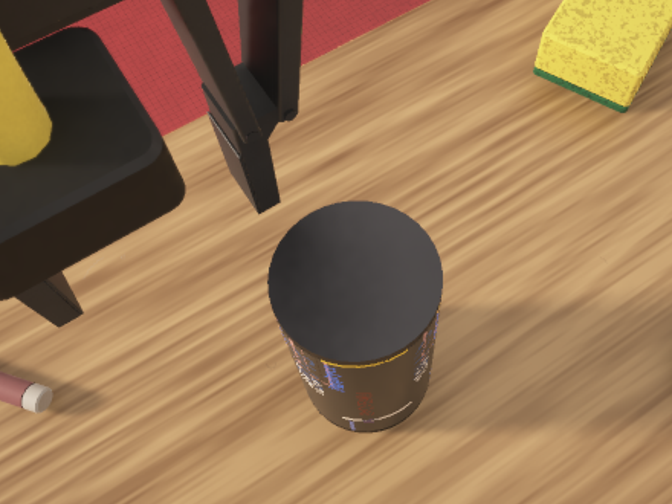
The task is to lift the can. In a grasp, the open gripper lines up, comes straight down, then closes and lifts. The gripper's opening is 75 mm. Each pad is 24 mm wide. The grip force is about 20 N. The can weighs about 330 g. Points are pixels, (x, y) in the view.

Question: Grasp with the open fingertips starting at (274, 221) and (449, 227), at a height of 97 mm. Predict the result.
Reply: It slips out as the fingers close.
